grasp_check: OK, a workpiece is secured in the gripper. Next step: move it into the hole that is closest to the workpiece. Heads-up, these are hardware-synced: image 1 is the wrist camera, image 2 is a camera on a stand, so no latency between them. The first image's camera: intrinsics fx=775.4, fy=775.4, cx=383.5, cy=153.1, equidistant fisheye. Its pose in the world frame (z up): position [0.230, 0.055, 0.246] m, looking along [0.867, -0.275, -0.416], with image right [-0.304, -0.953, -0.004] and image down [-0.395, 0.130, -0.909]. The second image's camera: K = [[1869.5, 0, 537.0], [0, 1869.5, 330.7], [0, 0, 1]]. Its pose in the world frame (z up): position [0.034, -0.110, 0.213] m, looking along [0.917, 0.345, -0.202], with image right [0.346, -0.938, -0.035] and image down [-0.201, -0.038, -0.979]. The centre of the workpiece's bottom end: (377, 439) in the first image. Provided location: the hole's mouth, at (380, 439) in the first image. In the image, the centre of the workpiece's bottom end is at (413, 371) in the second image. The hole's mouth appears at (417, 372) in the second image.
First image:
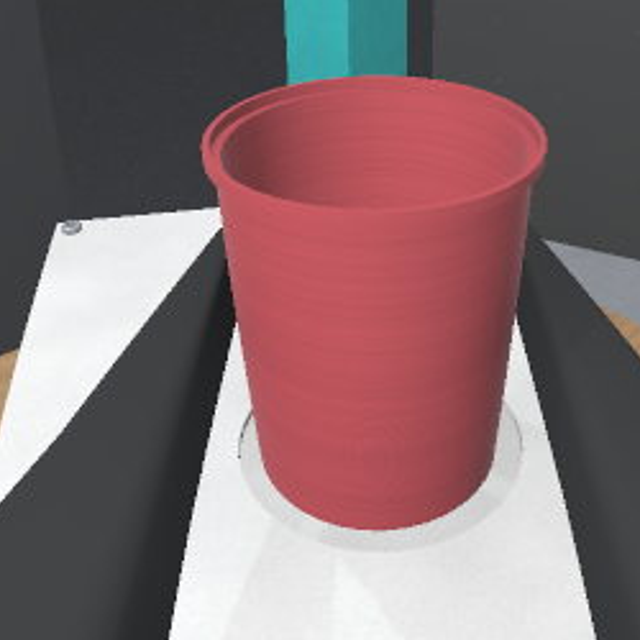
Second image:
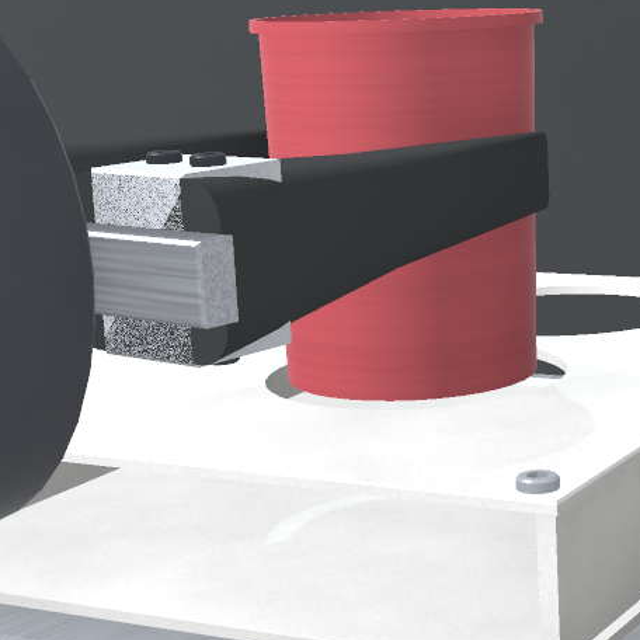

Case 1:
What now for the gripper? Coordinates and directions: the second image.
It's lined up and straight, so push it straight in.
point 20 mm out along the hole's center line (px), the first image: (379, 358)
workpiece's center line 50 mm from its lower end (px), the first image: (374, 205)
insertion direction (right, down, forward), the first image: [0.00, 0.91, 0.42]
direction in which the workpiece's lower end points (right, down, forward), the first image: [0.00, 0.91, 0.41]
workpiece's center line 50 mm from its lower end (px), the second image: (399, 87)
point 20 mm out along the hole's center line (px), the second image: (411, 261)
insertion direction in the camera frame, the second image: [0.04, 0.98, 0.20]
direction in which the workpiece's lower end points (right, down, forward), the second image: [0.03, 0.98, 0.20]
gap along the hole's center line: 0.3 mm
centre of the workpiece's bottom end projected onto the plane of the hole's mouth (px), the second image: (413, 373)
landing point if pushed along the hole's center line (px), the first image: (377, 440)
